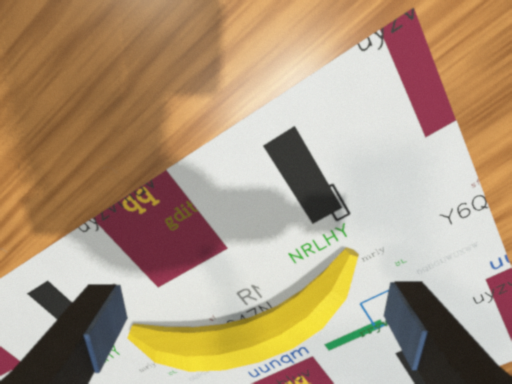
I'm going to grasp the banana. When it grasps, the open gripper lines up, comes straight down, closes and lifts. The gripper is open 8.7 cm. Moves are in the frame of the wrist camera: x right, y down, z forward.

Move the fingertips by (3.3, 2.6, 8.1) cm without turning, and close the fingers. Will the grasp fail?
No

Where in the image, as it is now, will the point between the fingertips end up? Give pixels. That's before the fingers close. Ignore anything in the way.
(309, 294)

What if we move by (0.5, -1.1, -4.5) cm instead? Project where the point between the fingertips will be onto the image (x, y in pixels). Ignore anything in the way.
(285, 330)

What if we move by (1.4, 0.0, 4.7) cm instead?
(284, 265)

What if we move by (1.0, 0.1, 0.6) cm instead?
(284, 297)

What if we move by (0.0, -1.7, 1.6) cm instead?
(255, 241)

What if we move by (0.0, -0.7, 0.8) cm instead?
(255, 271)

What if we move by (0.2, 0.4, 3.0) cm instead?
(259, 283)
